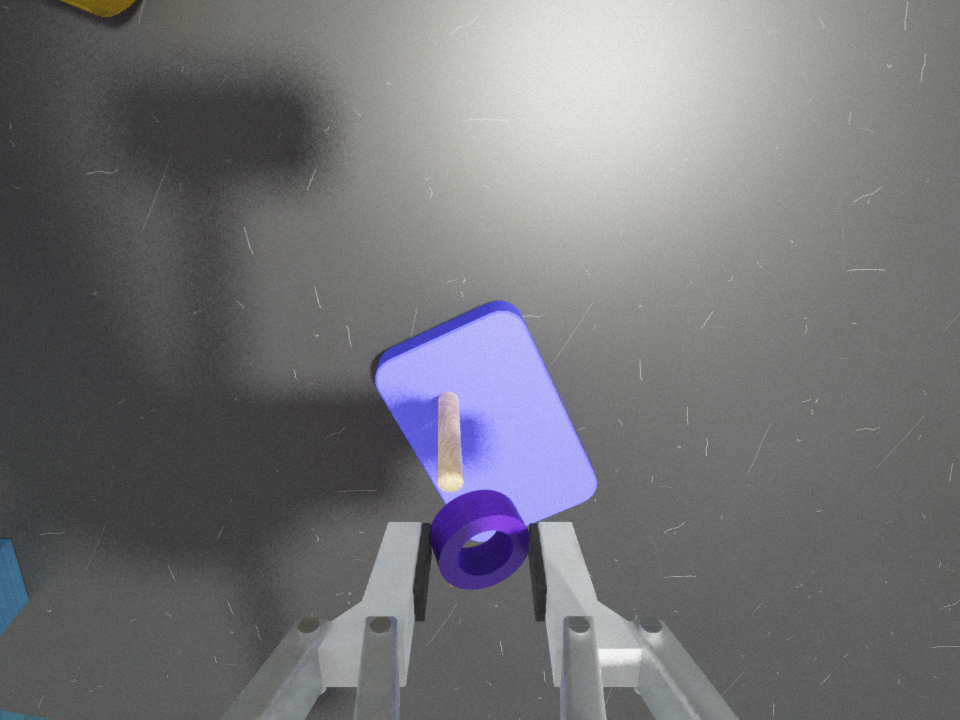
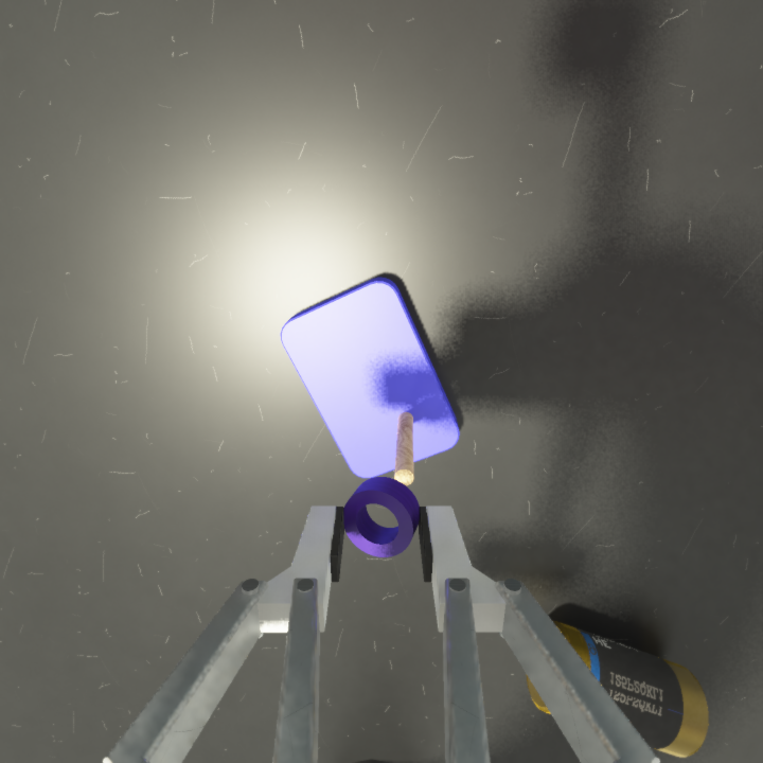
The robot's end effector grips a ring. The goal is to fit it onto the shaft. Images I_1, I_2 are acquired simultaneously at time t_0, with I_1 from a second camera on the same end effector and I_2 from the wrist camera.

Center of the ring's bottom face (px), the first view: [473, 525]
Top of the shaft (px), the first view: [450, 482]
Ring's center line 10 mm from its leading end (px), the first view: [484, 551]
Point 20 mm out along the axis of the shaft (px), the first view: [451, 522]
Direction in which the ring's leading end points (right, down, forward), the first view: [-0.31, -0.45, 0.84]
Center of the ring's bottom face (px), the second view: [386, 508]
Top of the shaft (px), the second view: [404, 477]
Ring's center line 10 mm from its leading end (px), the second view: [377, 522]
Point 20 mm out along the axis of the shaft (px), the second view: [403, 506]
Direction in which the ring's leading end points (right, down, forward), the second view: [0.31, -0.25, 0.92]
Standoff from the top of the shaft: 21.7 mm
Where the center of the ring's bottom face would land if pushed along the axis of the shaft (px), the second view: [389, 476]
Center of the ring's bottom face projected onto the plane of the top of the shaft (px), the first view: [470, 482]
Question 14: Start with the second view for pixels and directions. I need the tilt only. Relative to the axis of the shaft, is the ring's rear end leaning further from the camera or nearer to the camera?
Nearer
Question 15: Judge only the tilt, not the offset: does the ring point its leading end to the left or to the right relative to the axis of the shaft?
Right
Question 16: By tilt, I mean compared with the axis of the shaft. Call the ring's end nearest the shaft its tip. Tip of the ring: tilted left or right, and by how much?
Right by 15°
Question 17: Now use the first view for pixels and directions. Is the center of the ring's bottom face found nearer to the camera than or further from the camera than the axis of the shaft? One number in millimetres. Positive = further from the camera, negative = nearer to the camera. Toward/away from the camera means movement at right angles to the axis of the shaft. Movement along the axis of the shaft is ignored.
0.4
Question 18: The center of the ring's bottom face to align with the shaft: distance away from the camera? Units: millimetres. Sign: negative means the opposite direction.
-0.4
